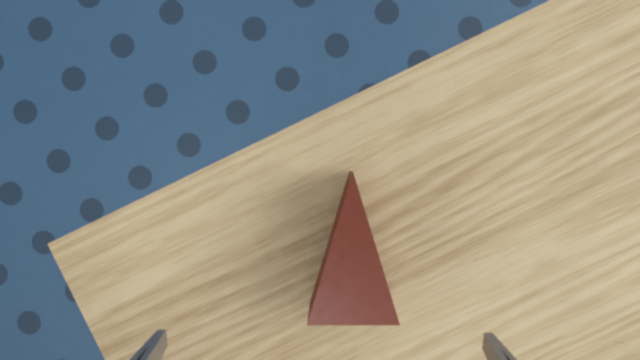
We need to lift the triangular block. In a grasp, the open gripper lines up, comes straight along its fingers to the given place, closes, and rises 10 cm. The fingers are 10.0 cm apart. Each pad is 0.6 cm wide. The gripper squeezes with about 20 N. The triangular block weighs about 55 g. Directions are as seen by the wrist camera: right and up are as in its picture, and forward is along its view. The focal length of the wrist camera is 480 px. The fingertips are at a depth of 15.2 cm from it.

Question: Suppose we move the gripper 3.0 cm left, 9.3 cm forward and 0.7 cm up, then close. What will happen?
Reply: A finger hits the triangular block on the way in.

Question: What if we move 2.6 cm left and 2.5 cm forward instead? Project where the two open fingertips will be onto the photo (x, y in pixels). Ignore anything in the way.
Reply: (118, 314) and (388, 317)

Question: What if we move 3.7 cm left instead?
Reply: (52, 337) and (366, 340)

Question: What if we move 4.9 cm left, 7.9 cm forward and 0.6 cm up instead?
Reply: (117, 271) and (324, 272)

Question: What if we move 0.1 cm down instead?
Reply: (166, 339) and (482, 342)

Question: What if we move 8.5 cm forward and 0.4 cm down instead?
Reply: (221, 289) and (424, 291)

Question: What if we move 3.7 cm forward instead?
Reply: (195, 306) and (449, 309)
